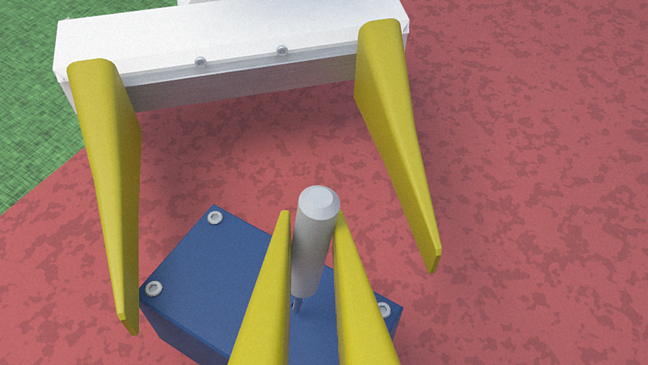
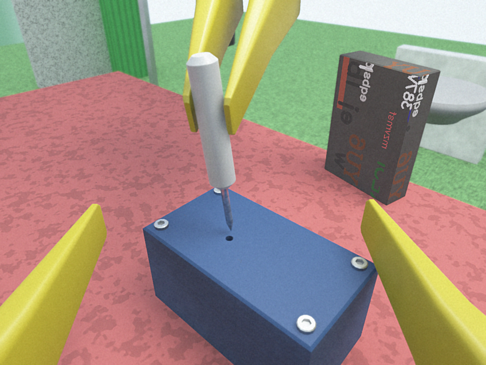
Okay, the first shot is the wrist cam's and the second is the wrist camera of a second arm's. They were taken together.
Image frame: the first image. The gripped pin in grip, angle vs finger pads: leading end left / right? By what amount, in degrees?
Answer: 7 deg left

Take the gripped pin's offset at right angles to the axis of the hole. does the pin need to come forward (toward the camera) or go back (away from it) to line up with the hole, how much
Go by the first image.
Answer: back, 3.3 mm

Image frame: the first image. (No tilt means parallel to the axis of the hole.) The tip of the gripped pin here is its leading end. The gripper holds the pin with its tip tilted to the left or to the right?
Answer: The tip is tilted to the left.

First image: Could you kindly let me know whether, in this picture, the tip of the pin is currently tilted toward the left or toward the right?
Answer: The tip is tilted toward the left.
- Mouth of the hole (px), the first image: (296, 305)
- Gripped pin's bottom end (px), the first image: (295, 313)
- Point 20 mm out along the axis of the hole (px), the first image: (293, 278)
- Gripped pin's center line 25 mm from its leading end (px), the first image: (303, 279)
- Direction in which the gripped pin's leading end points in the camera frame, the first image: [-0.13, 0.59, 0.80]
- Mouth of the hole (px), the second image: (229, 238)
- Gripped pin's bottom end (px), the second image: (231, 230)
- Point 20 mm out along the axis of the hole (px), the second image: (228, 195)
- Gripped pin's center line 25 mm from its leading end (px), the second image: (221, 175)
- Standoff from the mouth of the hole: 1.2 mm
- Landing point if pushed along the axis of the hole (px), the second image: (231, 232)
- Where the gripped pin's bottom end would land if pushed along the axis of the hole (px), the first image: (295, 315)

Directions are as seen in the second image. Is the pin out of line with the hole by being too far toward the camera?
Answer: No

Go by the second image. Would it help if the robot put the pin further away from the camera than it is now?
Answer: No
